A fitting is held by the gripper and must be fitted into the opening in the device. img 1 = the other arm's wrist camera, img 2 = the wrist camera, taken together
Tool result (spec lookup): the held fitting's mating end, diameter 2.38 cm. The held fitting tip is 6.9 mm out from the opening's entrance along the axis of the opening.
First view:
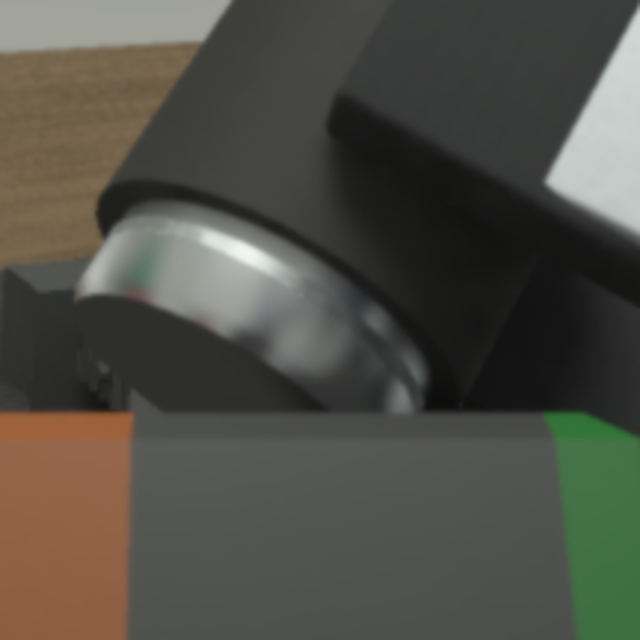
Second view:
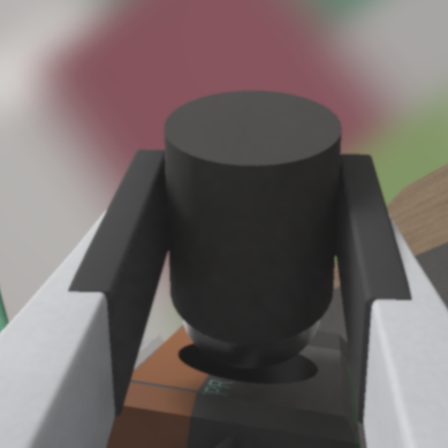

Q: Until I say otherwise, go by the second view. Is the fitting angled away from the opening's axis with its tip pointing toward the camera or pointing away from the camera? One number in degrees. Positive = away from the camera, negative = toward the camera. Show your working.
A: If it were straight, the fitting would be seen about 79° from end-on
It's seen about 49° from end-on
Its rear end leans 79 - 49 = 30° toward the camera, so its tip points away from the camera
So: 30
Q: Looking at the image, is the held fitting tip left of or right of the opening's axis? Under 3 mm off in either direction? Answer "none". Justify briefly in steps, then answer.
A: Tip at [251, 316], opening at [248, 359]
Gap along the axis ≈ 6.9 mm
Pushed straight in, it lands at [247, 359]
Its miss has a component of 0.8 px left
Scale that way ≈ 5.82 px/mm
Offset = 0.8 / 5.82 = 0.1 mm
So: none
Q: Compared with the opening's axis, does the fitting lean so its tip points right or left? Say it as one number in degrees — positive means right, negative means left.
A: 5
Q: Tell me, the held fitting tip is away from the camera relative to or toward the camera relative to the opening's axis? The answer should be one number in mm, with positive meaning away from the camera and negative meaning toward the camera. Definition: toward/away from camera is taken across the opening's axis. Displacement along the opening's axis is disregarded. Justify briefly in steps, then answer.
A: The second view: tip at [251, 316], opening at [248, 359]
The first view: tip at [219, 396], opening at [219, 500]
Let g be the gap along the axis, d the offset away from the second view's camera, and s the offset to the right in the second view
s ≈ -0.1 mm
In the second view it looks 6.7 mm out along the axis: 0.97 g + 0.25 d = 6.7
In the first view it looks 0.1 mm across the axis (right is positive): -0.99 d - 0.11 s = 0.1
Solving: g = 6.9 mm, d = -0.1 mm
So: -0.1
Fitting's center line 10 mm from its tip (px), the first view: [293, 275]
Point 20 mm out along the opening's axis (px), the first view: [218, 220]
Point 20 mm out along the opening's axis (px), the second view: [261, 238]
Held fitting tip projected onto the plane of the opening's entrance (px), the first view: [220, 499]
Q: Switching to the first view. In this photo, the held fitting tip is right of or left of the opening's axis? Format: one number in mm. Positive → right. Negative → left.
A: 0.1
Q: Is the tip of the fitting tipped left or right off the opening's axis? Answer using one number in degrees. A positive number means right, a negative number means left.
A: -30
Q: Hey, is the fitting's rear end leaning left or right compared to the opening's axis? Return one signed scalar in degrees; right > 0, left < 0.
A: 30
